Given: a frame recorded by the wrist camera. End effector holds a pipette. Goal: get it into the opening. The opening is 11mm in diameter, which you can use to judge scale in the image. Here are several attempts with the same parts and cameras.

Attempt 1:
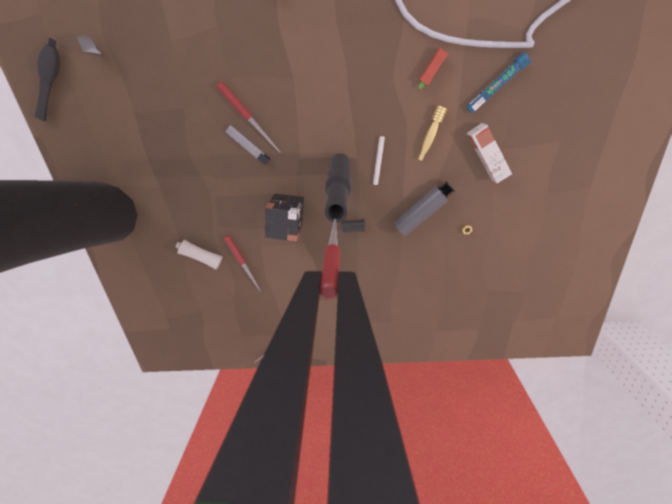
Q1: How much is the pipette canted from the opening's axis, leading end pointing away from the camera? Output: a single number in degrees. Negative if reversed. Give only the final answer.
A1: 0
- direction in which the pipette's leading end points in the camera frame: [0.02, -0.46, 0.89]
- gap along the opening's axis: 13.5 mm

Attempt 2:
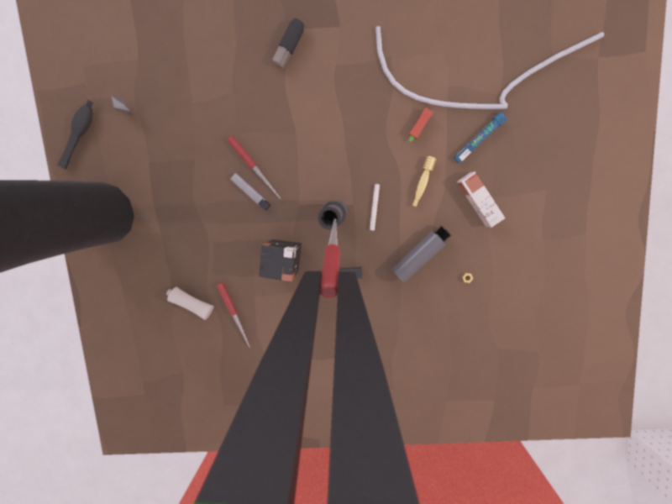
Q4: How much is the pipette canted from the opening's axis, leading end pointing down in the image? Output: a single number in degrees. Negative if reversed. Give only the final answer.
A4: -18
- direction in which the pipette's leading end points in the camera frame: [0.02, -0.46, 0.89]
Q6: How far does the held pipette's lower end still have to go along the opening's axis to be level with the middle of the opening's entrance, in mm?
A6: Can't tell exactly when looking along the axis: probably 1 to 25 mm. A side view would help.

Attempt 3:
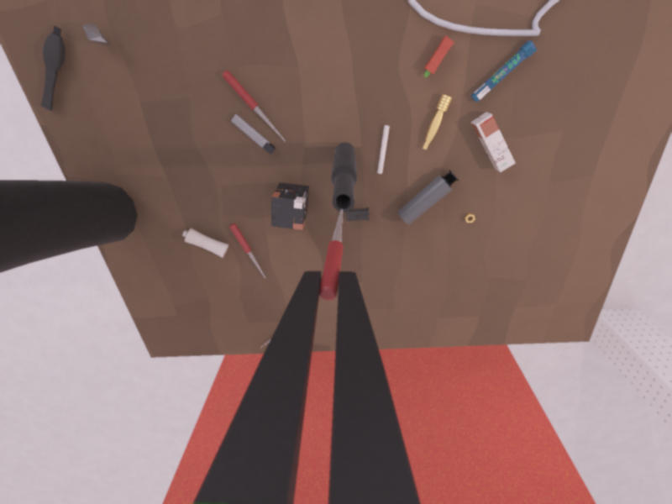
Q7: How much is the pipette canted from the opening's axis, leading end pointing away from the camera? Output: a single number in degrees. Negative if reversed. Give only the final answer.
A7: -4
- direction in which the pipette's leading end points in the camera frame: [0.07, -0.55, 0.84]
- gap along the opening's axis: 22.1 mm

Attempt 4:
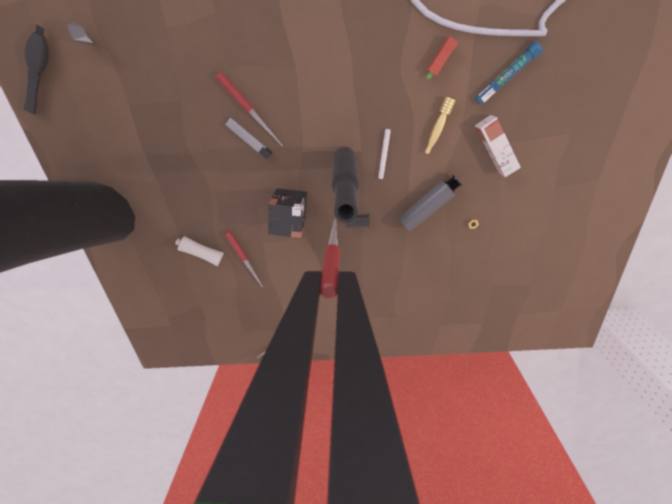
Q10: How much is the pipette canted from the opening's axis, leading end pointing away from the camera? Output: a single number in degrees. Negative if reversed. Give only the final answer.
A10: 2
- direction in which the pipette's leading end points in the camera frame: [0.02, -0.46, 0.89]
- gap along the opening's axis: 6.2 mm

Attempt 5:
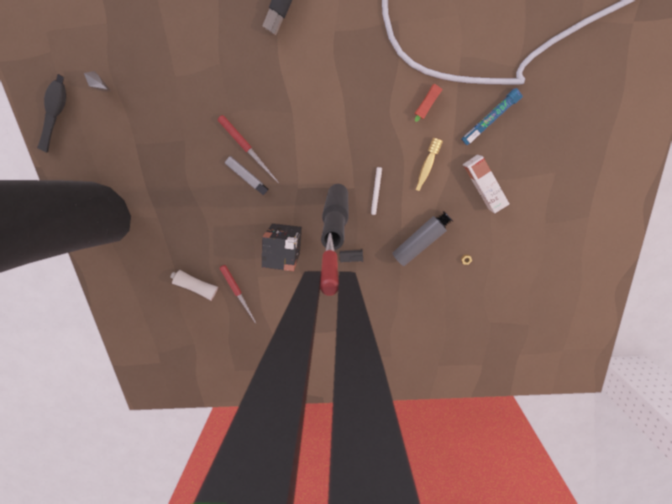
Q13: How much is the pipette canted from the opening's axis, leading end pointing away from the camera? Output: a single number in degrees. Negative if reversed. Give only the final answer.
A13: 3
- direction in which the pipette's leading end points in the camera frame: [-0.03, -0.33, 0.94]
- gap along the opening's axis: 2.8 mm

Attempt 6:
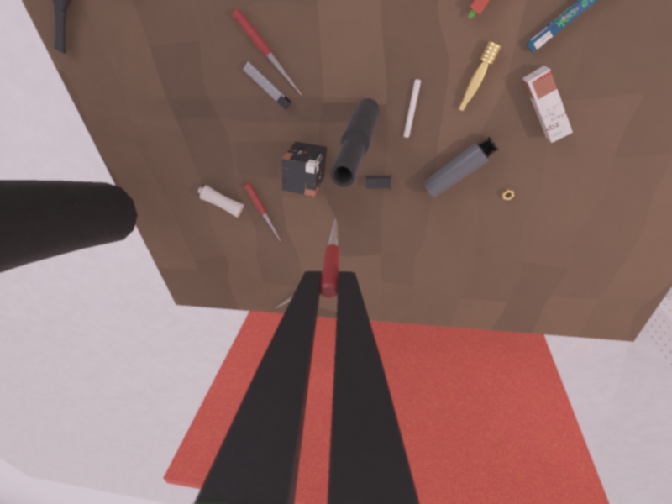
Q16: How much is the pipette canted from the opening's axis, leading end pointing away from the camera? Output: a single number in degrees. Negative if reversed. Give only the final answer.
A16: 12
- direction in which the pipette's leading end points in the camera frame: [0.02, -0.46, 0.89]
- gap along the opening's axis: 5.1 mm

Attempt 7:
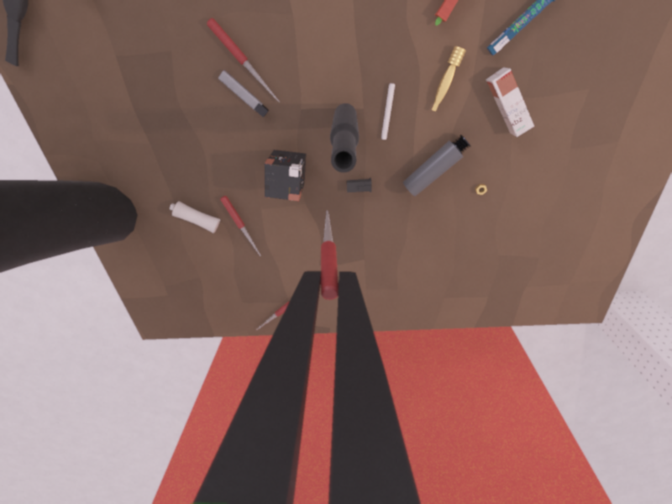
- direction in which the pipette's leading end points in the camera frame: [-0.05, -0.53, 0.85]
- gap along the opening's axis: 6.7 mm

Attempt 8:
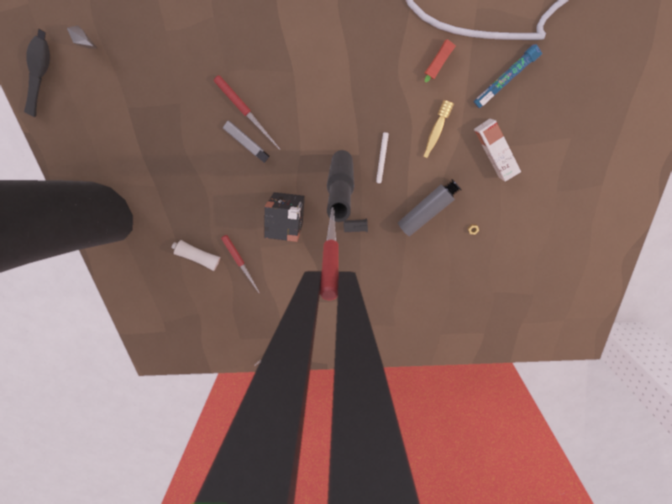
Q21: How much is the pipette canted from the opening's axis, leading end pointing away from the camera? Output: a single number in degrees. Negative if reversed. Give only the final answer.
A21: -6
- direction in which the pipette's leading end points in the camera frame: [0.00, -0.56, 0.83]
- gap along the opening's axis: 2.1 mm
